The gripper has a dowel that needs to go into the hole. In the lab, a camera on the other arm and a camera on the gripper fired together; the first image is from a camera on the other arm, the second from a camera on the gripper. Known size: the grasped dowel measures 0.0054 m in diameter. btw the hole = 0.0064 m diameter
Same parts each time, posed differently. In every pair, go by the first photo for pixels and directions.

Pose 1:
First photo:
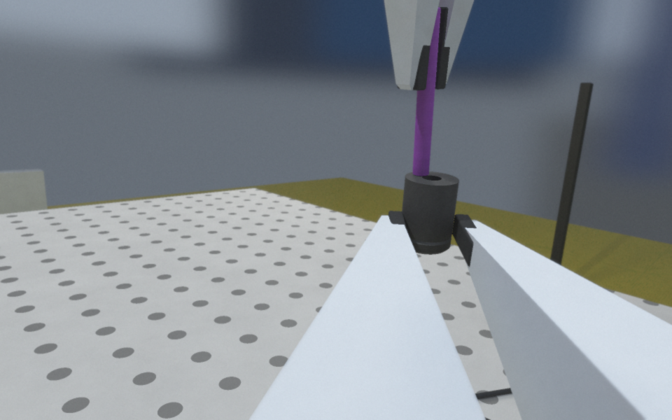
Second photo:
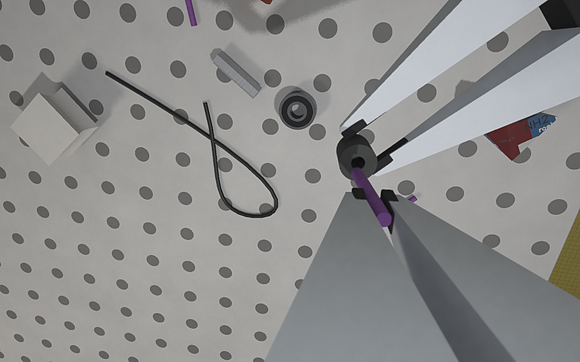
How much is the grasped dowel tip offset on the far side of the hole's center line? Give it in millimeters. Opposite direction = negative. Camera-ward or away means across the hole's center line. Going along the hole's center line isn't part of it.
2.5
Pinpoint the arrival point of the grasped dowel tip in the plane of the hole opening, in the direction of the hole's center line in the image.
[420, 175]
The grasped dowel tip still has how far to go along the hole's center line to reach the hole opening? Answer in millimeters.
0.3 mm

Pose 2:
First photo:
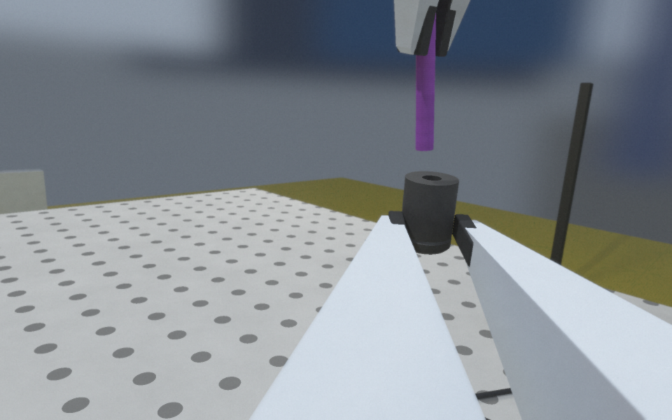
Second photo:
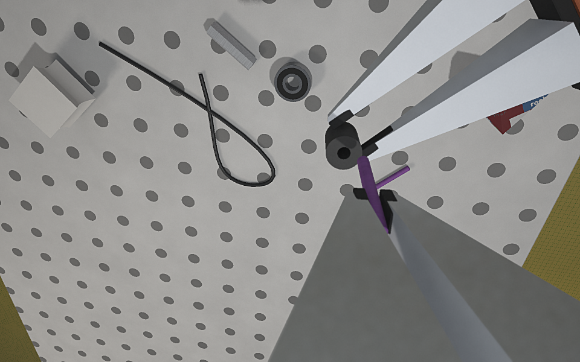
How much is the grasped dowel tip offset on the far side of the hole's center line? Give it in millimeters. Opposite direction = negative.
-7.2
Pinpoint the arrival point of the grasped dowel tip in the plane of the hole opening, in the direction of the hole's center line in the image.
[421, 182]
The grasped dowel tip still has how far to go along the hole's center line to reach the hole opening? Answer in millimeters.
10.4 mm

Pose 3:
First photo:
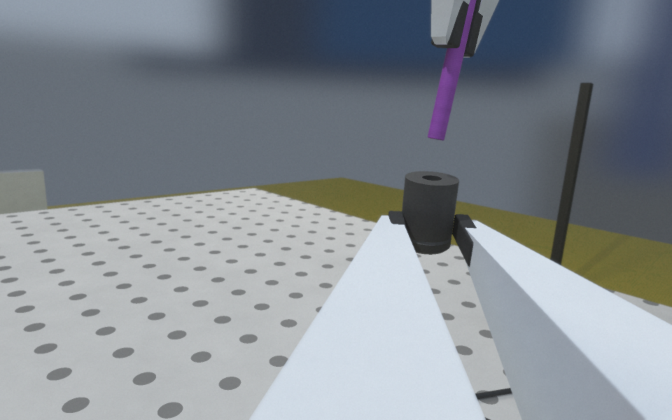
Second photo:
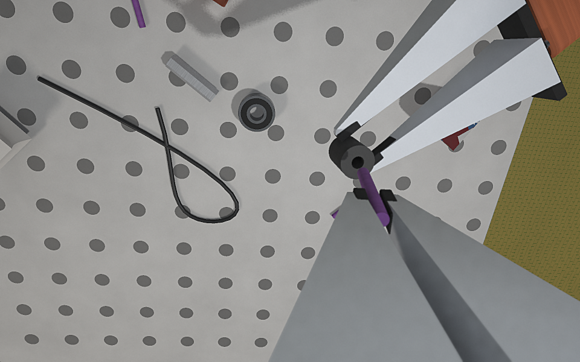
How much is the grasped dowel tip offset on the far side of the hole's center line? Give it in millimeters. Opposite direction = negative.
2.0
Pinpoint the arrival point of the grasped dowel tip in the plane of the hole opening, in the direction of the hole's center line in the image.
[431, 176]
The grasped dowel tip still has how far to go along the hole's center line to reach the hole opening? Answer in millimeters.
12.3 mm

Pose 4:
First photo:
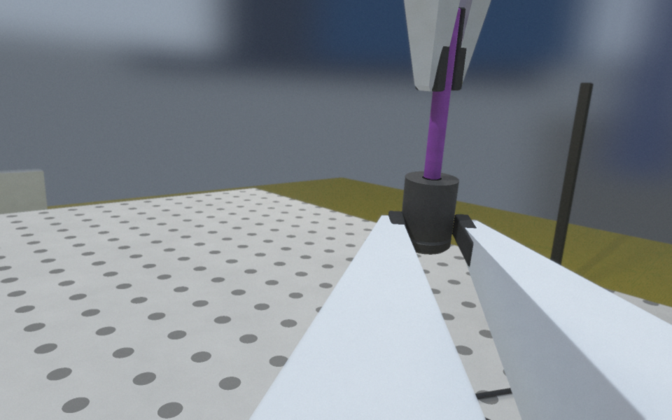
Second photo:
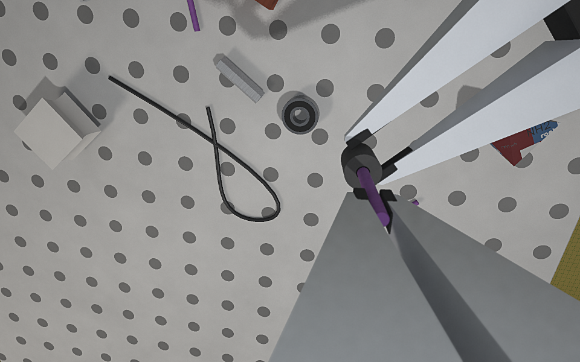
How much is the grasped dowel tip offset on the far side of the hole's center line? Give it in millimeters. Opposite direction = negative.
0.0
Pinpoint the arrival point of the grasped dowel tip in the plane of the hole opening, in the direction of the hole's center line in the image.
[431, 177]
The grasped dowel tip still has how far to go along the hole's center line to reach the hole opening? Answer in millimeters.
0.2 mm

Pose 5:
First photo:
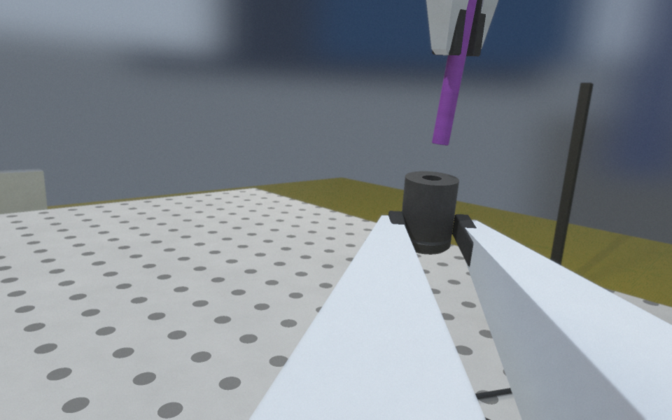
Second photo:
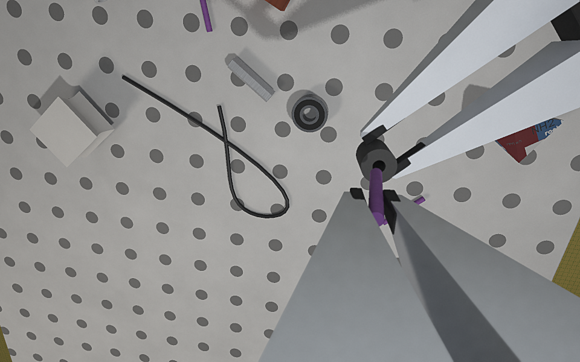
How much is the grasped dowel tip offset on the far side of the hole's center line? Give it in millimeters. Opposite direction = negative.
2.8
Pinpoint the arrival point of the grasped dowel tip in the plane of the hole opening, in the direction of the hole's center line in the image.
[436, 176]
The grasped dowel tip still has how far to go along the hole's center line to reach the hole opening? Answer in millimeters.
10.6 mm
